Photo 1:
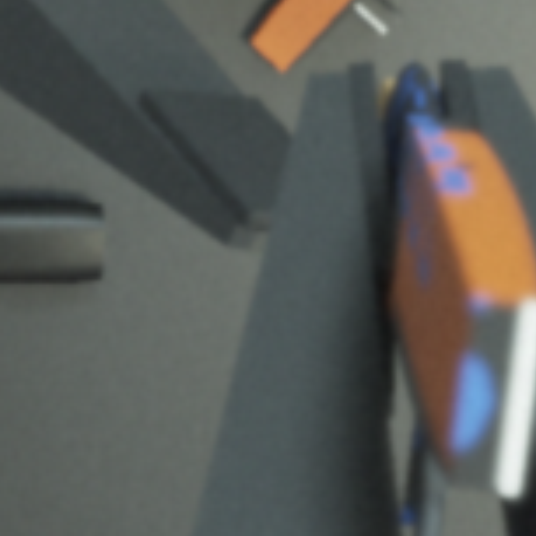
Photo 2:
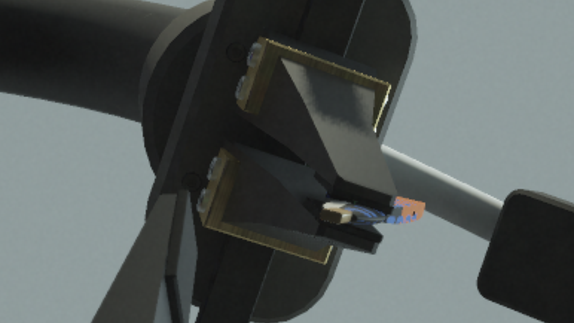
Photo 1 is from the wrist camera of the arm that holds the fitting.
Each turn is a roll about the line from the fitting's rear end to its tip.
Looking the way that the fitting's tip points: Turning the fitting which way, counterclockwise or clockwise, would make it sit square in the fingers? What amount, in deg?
8° counterclockwise

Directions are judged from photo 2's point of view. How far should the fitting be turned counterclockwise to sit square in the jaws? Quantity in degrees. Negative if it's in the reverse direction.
-8
